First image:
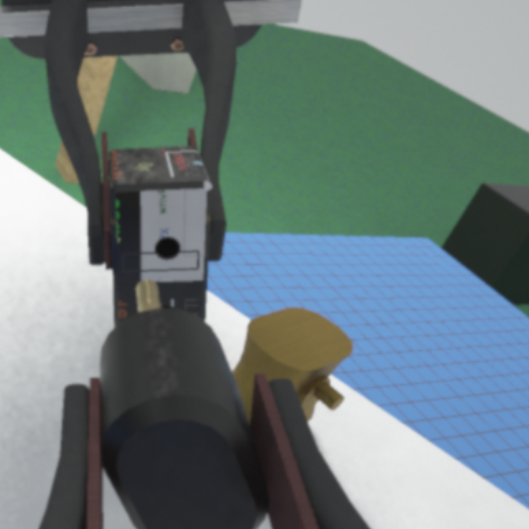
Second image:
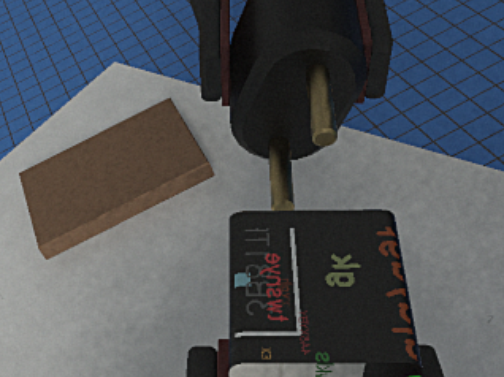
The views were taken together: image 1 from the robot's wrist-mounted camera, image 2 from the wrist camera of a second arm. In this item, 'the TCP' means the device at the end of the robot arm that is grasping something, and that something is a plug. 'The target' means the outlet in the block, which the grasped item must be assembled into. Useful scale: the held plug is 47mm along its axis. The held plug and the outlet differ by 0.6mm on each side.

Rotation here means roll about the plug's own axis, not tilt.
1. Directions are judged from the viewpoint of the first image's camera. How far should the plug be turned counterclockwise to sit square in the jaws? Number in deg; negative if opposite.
-20

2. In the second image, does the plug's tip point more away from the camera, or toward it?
Toward

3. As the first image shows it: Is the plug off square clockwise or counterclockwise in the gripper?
Counterclockwise

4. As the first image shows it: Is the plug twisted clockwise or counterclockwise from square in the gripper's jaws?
Counterclockwise

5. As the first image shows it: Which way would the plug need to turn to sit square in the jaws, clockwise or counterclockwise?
Clockwise
